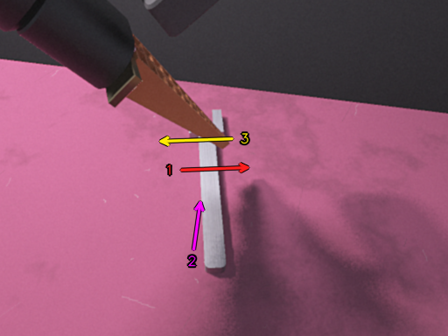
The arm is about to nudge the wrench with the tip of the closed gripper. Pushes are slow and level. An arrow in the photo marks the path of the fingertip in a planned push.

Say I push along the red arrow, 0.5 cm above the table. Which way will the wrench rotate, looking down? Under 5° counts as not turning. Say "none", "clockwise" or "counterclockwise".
clockwise
